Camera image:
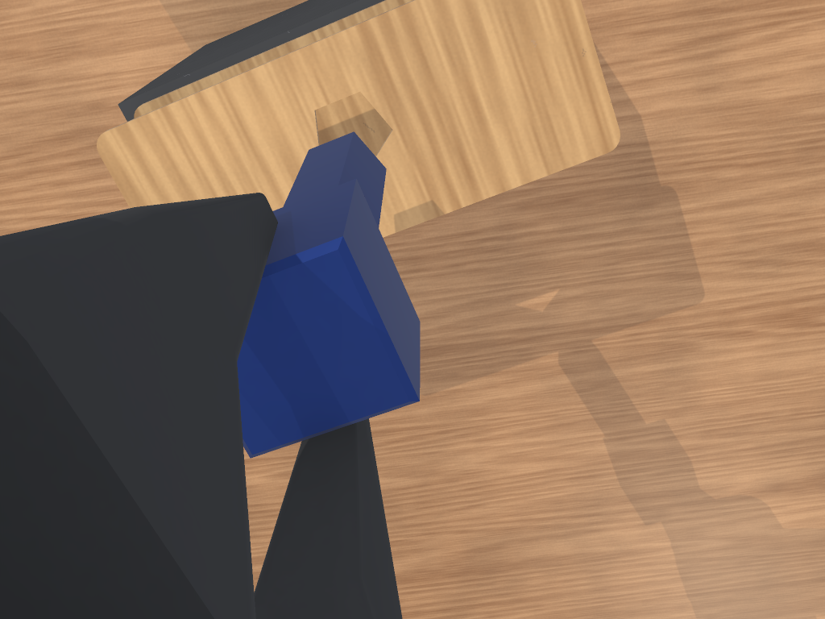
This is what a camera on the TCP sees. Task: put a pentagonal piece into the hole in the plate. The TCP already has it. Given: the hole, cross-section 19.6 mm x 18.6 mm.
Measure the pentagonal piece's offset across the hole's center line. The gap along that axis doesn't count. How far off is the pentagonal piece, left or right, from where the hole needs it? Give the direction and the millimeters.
1.2 mm right
